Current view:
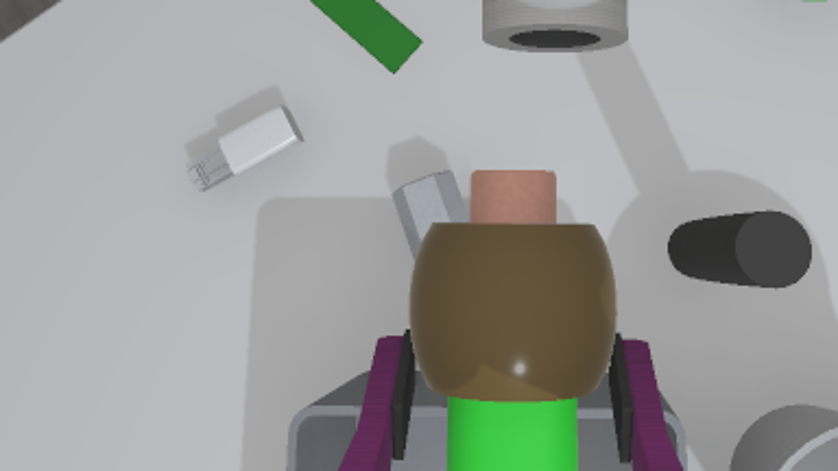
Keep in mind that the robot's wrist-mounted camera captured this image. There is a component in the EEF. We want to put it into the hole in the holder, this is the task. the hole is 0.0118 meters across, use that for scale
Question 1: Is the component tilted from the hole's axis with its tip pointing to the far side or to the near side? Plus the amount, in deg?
near side, 1 degree
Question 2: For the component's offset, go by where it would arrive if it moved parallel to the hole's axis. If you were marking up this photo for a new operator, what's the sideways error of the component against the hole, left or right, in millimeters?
Left, 5.6 mm
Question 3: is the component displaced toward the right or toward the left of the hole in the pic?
toward the left
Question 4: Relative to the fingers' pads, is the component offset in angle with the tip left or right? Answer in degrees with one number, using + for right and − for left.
0
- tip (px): [513, 171]
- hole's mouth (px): [554, 39]
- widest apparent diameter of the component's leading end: 81 px
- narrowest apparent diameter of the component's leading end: 4 px
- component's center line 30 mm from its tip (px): [512, 408]
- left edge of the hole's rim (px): [512, 39]
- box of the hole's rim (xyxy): [512, 30, 597, 47]
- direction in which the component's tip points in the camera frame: [0.01, -0.98, 0.21]
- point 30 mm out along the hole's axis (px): [555, 261]
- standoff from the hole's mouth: 18.3 mm
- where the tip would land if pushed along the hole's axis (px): [514, 38]
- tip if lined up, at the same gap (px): [554, 172]
